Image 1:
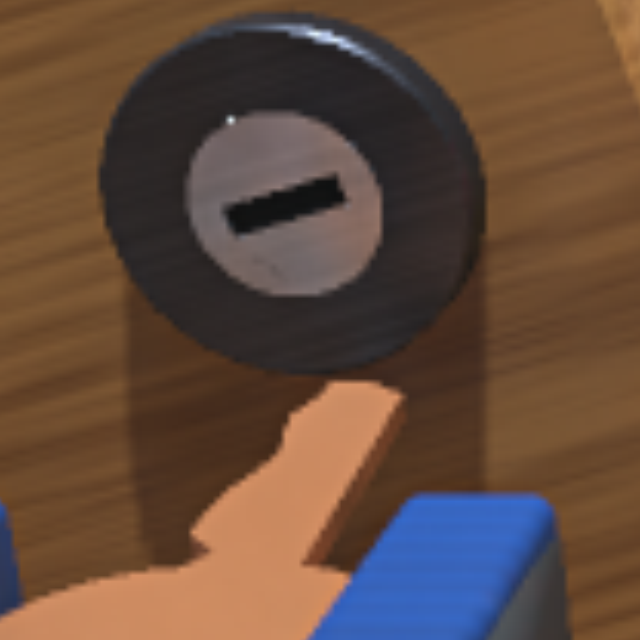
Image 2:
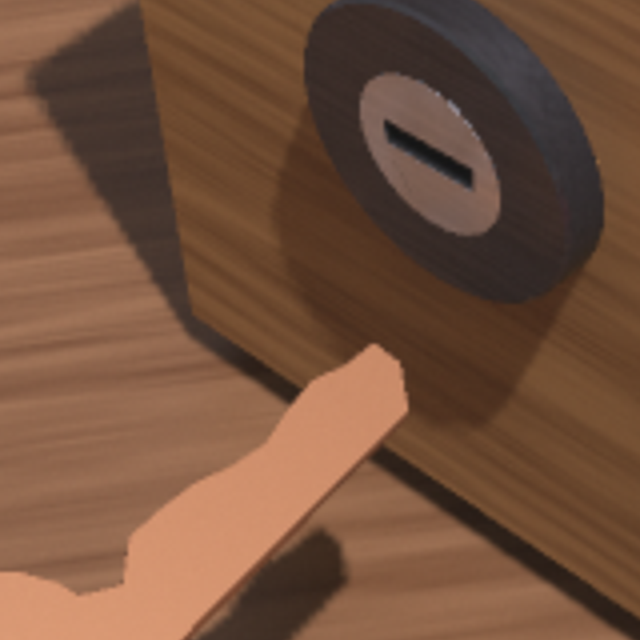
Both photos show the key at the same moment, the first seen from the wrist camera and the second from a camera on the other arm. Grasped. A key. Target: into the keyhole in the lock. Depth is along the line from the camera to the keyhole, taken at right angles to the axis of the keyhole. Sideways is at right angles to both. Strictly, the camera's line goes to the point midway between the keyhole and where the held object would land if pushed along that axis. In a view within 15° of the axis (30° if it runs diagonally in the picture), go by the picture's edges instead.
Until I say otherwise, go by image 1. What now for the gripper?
Tilt the key's back end 6° to the left, pivoting on its tip. Roll it 17° anticlockwise, as seen from its back end. Move the key 7 mm to the left and 11 mm toward the top of the picture. Then guide it straight in.
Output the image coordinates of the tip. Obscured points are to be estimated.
(350, 394)
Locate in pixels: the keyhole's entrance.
(285, 205)
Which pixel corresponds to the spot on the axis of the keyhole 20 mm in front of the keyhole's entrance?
(182, 297)
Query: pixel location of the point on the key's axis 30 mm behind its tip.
(239, 565)
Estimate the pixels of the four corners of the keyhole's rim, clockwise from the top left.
(220, 207), (335, 172), (349, 203), (234, 238)
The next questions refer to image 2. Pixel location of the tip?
(384, 359)
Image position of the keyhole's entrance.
(429, 155)
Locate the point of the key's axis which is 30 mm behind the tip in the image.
(138, 602)
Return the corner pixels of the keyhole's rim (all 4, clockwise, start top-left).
(383, 117), (473, 169), (475, 193), (386, 141)
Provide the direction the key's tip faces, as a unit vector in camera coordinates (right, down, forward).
[0.66, -0.55, 0.51]
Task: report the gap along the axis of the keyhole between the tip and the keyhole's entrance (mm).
10 mm
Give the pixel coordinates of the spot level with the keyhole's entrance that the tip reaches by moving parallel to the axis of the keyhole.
(469, 291)
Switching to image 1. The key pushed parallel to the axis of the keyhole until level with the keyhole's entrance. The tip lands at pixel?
(393, 344)
